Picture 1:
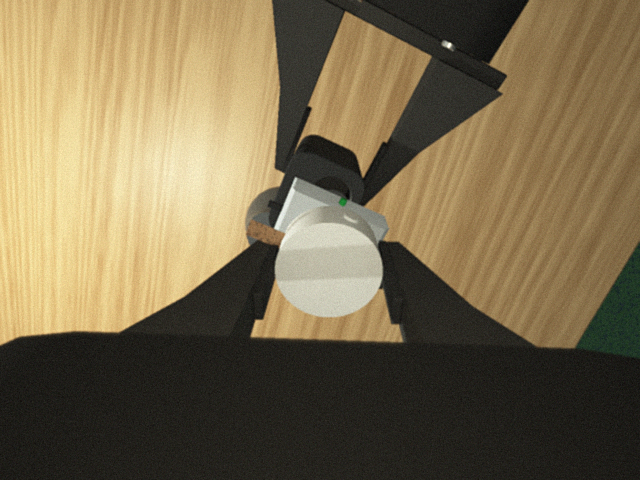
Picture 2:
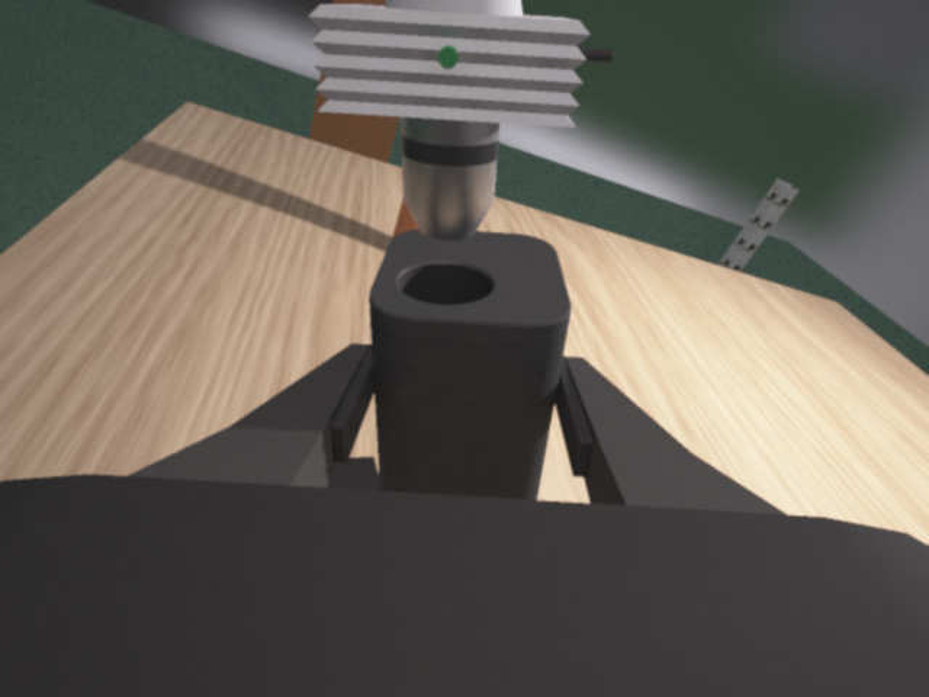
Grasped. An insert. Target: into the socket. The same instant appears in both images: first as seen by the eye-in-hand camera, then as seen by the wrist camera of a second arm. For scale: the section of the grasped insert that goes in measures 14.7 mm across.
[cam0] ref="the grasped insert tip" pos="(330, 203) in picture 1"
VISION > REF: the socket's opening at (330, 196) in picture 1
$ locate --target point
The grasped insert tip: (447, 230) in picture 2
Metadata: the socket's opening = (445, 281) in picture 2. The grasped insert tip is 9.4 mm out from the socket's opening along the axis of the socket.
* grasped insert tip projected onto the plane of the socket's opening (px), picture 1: (330, 196)
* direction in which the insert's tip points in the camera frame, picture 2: [-0.05, 0.83, 0.55]
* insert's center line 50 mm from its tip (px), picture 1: (328, 260)

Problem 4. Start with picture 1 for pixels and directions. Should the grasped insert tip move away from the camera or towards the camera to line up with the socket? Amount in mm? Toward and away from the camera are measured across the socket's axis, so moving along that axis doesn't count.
0.0 mm
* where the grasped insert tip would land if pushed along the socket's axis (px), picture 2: (445, 281)
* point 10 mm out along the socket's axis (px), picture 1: (330, 204)
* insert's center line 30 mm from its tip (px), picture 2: (454, 19)
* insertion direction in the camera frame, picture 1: [0.03, -0.41, 0.91]
